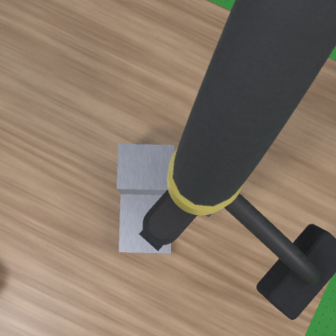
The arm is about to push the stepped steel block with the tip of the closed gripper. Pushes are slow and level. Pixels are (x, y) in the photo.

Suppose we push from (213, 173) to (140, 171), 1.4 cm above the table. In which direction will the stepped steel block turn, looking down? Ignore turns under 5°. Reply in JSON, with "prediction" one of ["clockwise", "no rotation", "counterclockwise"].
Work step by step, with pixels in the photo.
In the photo, it goes mostly left.
The center of mass is at (146, 183).
The push's line passes above the center of mass.
Pushing left, above the center of mass, turns it counterclockwise.
Answer: {"prediction": "counterclockwise"}
